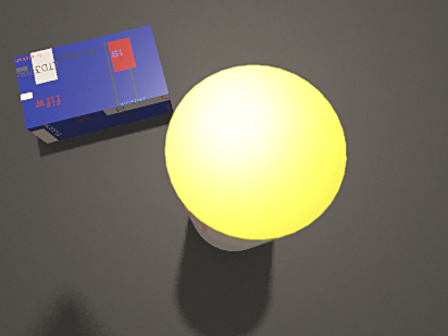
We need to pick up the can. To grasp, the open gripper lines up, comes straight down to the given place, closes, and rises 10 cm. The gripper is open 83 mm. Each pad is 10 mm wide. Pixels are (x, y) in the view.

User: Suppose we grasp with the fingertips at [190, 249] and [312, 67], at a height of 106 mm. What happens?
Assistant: It's held firmly, and lifts cleanly.
